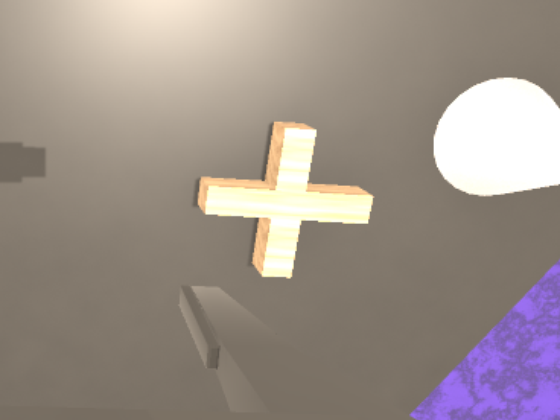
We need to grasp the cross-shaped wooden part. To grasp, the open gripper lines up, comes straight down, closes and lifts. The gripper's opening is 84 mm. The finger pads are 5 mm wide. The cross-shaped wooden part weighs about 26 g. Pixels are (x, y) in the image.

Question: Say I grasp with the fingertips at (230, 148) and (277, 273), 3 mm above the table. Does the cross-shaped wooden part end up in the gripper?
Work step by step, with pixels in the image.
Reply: Way in: clear.
The fingers overlap it by 14 mm from their tips.
Width at the pads: 60 mm
Once gripped, the pads press on it about 25° from head-on.
Weight: about 26 g
Center of mass: (282, 200), 19 mm horizontally from the middle of where it's gripped
The pads can hold that.
Answer: Yes
